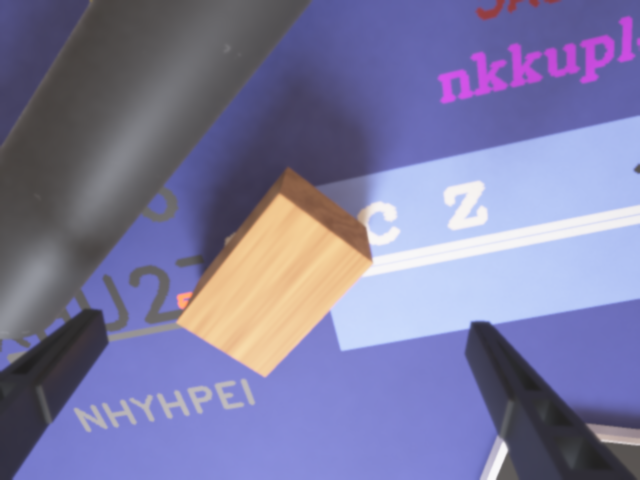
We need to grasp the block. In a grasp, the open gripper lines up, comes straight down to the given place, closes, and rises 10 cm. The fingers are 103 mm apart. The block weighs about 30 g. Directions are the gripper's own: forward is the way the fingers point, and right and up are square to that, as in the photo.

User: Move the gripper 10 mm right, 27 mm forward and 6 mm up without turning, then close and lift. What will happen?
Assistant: It's held firmly, and lifts cleanly.

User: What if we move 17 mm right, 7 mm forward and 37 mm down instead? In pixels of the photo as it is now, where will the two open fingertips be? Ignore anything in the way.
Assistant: [186, 409] and [496, 419]
